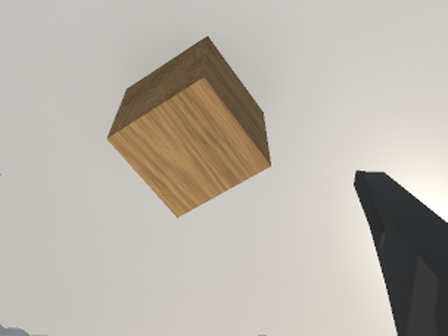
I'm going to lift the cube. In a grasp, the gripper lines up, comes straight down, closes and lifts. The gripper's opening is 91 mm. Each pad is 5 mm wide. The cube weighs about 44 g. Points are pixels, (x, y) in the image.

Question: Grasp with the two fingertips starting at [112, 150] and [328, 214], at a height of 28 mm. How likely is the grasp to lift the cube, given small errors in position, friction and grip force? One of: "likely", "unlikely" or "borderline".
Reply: unlikely
